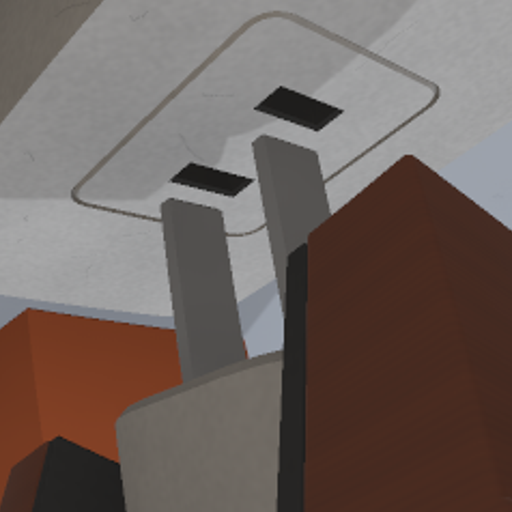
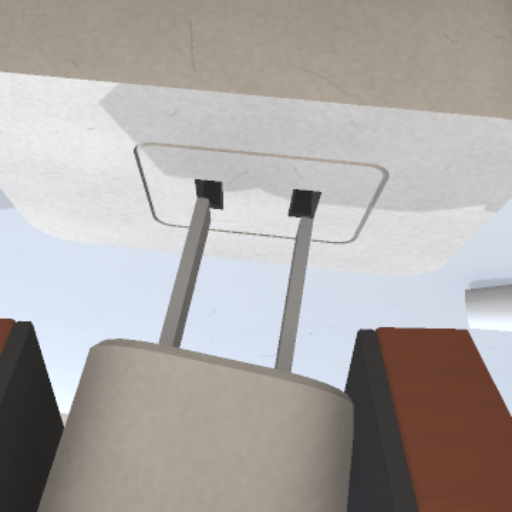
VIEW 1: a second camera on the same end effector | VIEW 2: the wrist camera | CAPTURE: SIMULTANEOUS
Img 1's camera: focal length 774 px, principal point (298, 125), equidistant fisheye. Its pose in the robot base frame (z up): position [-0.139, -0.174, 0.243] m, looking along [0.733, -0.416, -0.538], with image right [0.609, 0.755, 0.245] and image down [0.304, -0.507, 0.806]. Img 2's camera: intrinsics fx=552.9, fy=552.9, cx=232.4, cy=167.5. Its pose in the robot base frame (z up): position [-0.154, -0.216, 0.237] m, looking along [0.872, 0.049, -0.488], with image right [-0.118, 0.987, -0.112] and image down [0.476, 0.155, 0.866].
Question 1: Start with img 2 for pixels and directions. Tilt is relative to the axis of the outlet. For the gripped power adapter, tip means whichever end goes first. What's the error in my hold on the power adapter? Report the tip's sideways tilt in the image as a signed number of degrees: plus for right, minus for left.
5°

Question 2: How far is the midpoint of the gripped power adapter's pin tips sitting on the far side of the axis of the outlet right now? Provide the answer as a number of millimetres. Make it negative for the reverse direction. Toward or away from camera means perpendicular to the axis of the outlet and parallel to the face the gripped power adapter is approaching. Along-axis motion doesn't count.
-3.5

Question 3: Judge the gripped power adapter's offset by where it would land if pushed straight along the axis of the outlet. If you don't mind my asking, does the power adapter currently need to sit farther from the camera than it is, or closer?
farther

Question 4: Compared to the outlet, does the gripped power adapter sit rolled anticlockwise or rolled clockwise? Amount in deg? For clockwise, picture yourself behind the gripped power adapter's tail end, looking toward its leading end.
0°

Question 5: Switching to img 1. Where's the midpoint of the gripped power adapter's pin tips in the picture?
(235, 175)

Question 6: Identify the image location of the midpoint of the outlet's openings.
(254, 147)

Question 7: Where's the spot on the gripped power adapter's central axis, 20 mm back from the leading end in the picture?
(273, 398)

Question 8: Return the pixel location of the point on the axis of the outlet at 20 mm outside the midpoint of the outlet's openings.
(307, 345)

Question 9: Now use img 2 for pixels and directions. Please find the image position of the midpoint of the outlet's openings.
(256, 199)

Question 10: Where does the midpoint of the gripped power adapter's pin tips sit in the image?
(254, 216)

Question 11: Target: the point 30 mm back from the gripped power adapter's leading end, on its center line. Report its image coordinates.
(198, 487)

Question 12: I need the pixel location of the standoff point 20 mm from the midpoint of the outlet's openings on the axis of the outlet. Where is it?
(240, 353)

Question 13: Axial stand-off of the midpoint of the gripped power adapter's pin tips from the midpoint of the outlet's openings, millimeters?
4.1 mm

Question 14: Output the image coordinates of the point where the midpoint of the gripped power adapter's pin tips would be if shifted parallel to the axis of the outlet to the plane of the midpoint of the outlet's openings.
(257, 187)

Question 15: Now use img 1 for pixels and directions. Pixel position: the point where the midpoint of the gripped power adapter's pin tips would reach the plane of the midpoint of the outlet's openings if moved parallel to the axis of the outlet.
(226, 138)

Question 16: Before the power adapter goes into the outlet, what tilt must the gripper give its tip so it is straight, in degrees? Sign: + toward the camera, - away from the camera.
-4°

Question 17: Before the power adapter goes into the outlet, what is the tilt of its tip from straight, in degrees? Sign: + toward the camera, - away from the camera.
+4°
